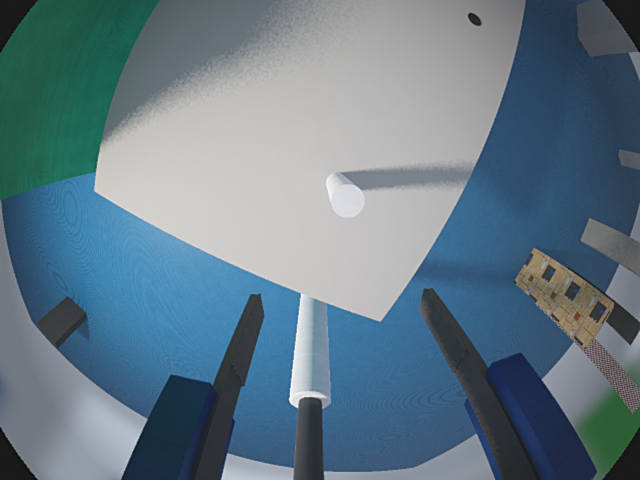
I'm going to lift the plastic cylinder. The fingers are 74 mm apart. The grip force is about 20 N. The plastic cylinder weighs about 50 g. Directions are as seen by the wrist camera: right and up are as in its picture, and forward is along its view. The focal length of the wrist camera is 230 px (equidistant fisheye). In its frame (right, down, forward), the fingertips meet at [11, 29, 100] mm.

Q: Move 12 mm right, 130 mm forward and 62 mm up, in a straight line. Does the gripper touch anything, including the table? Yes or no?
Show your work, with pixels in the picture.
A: Path of the gripper's tip: [344, 304] to [342, 207]
Height above the table: 197 mm to 54 mm
Nothing is in the way.
Answer: No
